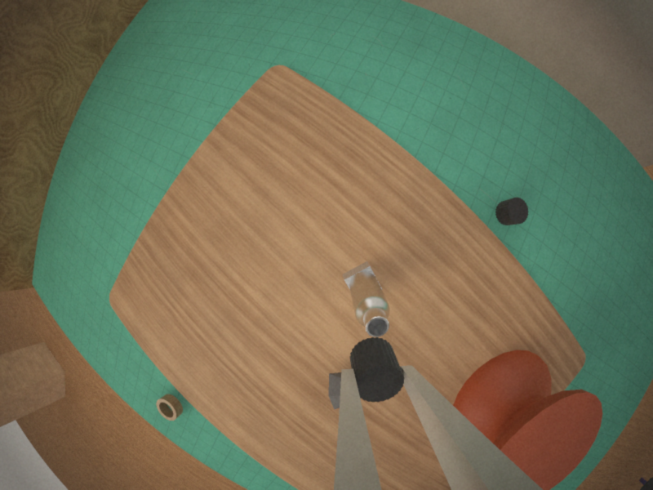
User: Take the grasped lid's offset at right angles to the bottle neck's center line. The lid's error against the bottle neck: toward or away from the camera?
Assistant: Toward

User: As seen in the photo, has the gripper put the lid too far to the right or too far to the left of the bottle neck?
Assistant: It has put it too far to the left.
